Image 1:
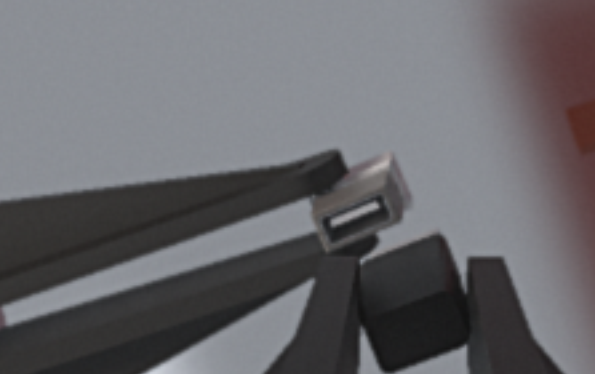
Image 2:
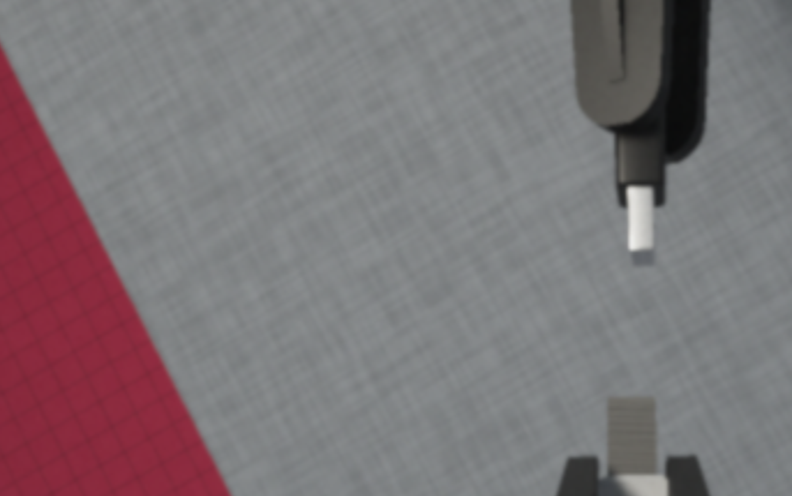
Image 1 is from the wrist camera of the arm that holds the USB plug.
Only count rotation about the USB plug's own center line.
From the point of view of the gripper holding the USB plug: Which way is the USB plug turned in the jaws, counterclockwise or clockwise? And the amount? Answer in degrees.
Counterclockwise, 21°

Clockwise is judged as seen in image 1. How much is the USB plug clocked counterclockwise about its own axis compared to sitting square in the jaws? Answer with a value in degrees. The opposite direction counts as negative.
+21

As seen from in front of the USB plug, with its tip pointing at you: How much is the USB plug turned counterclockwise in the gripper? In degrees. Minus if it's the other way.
-21
